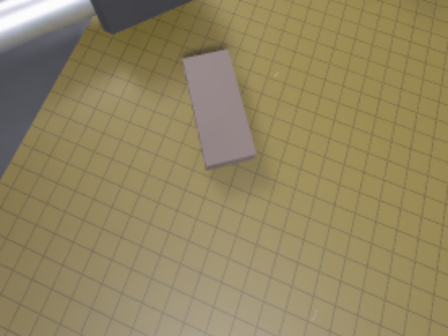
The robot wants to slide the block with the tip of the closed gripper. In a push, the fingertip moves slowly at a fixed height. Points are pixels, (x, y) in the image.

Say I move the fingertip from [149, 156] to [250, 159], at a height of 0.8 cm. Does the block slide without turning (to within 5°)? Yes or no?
No
